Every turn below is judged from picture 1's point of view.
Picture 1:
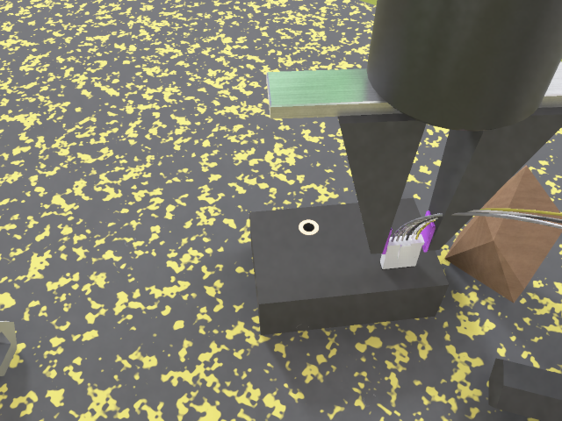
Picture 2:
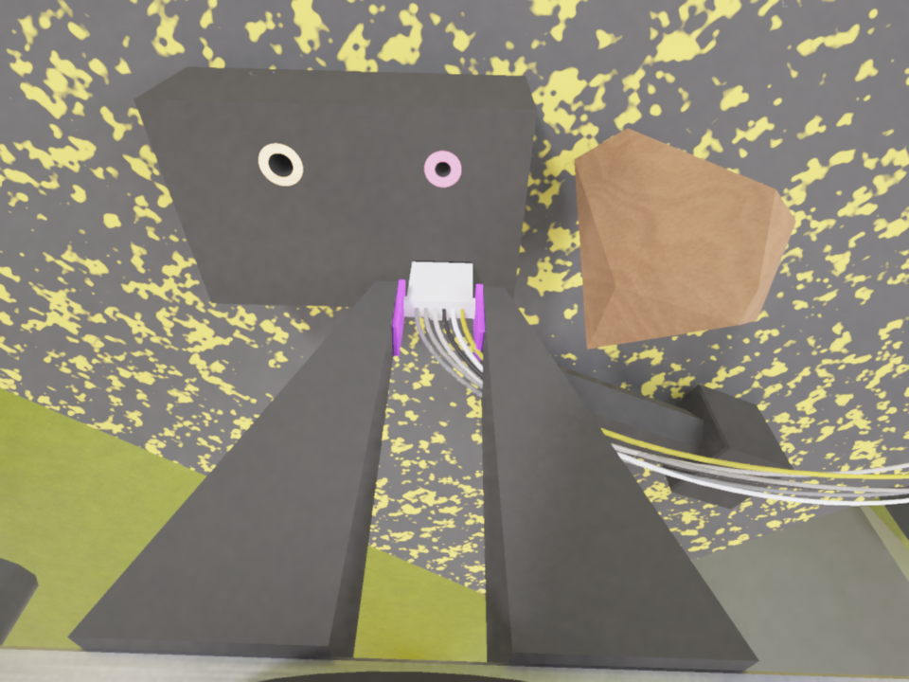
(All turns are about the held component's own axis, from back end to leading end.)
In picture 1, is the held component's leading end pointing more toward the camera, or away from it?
away
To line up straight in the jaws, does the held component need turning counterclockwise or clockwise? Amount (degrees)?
clockwise, 2 degrees
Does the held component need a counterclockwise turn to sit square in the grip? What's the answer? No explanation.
no
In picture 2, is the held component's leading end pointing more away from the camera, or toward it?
away
